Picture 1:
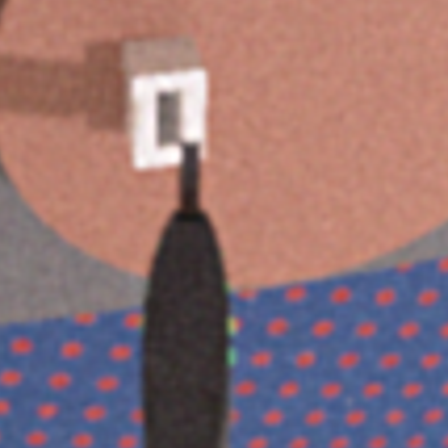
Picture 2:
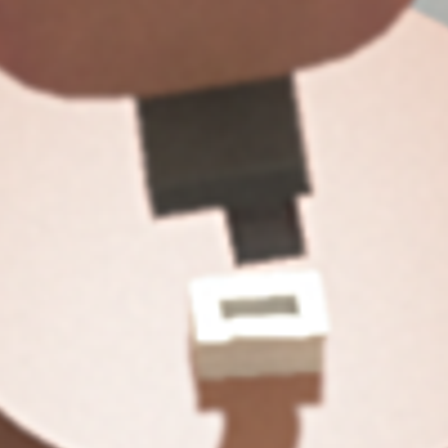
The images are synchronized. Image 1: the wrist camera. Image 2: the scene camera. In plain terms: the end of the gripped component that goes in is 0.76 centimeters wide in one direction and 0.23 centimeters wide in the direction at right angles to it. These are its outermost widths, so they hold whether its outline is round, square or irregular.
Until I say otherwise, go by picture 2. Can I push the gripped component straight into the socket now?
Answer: No. Tilt the gripped component's rear end 7° to the right and 14° further from the camera, pivoting on its tip. Move the gripped component 0.8 mm to the left and 1.1 mm nearer to the camera. Then slide it straight in.

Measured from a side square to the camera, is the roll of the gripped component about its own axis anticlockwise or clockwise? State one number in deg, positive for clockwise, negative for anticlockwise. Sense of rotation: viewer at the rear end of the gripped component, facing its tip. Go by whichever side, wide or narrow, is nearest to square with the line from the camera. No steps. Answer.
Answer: 3
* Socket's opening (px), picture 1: [169, 120]
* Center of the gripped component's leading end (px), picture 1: [191, 169]
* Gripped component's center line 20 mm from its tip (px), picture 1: [188, 288]
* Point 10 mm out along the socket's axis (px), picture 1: [187, 182]
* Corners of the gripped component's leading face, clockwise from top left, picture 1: [179, 139], [201, 139], [201, 198], [180, 198]
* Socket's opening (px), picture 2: [258, 306]
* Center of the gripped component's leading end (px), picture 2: [270, 253]
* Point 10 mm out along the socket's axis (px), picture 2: [262, 242]
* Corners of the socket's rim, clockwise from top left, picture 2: [216, 297], [297, 292], [301, 315], [219, 320]
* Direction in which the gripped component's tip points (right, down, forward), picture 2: [0.13, 0.59, 0.80]
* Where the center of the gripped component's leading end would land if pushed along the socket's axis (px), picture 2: [267, 298]
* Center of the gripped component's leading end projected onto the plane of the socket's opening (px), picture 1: [178, 126]

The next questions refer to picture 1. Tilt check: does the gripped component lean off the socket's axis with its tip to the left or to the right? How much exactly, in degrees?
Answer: 10° right

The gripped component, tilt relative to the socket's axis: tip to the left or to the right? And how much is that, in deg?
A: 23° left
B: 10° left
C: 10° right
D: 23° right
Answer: C
